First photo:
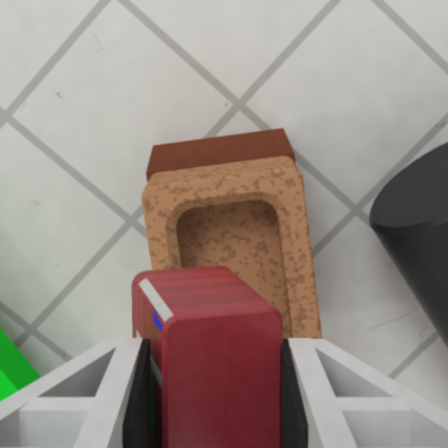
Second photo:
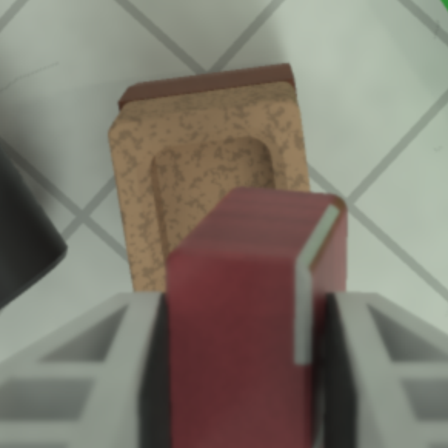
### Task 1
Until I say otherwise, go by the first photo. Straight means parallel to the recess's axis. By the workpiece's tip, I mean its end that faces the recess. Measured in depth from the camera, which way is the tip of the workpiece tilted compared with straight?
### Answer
Away from the camera

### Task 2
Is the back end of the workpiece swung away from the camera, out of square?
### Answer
No

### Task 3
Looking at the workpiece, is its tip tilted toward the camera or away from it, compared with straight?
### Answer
away

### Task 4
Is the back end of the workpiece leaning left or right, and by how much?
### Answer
Right, 15°

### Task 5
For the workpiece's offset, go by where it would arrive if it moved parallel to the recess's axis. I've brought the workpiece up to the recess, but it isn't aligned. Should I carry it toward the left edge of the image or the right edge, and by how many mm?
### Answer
The right edge, 8 mm

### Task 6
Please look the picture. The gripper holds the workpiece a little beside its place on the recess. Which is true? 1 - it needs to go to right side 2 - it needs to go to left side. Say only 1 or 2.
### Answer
1

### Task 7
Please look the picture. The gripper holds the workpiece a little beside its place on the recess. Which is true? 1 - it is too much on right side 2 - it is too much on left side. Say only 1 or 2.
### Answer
2

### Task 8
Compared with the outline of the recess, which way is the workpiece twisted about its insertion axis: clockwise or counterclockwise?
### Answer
It's twisted clockwise.

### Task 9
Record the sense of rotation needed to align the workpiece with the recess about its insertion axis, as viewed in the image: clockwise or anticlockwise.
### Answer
anticlockwise

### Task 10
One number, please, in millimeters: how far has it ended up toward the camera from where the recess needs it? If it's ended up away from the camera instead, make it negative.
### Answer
-2 mm
